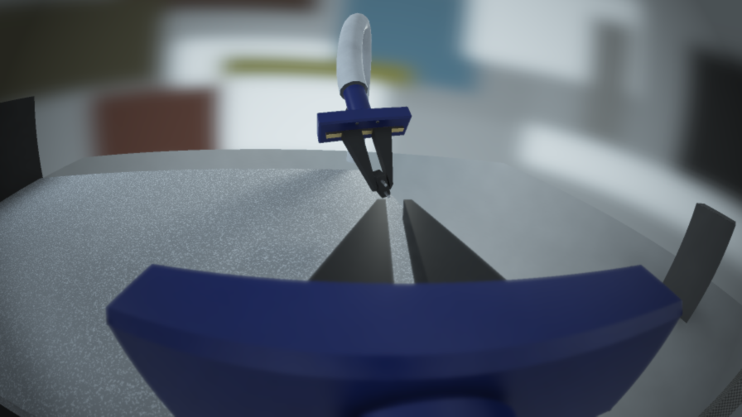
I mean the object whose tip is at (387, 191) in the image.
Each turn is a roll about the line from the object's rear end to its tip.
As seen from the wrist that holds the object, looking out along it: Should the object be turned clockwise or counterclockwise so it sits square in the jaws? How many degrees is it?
14° counterclockwise

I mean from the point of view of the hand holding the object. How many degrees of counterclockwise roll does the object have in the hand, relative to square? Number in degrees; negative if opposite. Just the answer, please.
-14

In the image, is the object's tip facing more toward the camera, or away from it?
Toward

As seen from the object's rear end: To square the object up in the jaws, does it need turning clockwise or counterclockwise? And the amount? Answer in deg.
14° counterclockwise

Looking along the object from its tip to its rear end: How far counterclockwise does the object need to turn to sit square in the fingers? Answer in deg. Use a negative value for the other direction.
-14
